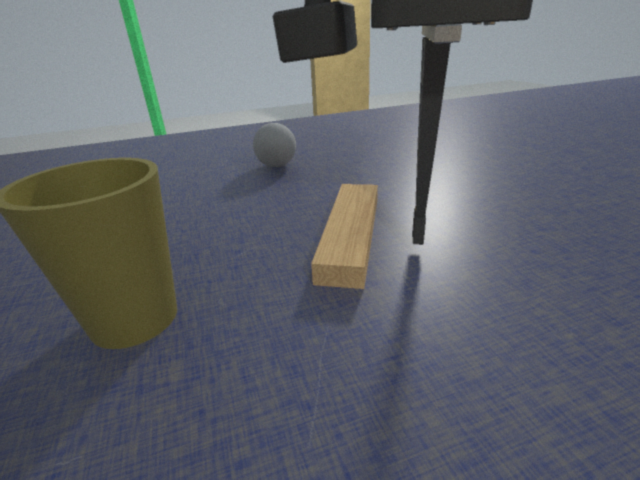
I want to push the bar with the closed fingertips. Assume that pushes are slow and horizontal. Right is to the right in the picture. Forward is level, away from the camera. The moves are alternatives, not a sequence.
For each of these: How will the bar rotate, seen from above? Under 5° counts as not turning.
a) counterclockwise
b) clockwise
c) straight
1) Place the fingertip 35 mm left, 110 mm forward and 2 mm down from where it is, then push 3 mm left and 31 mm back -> c
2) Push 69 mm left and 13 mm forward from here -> b
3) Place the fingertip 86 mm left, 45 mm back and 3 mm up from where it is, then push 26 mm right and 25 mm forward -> a
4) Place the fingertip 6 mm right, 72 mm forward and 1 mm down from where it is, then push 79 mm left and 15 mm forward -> a
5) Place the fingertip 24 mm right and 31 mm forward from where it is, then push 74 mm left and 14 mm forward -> a
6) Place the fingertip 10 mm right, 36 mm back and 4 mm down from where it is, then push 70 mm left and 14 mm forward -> b
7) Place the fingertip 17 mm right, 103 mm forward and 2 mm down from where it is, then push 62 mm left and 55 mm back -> a
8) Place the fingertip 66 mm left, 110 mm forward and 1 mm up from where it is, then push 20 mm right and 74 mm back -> b
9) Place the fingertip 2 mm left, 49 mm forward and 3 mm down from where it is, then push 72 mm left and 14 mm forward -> a
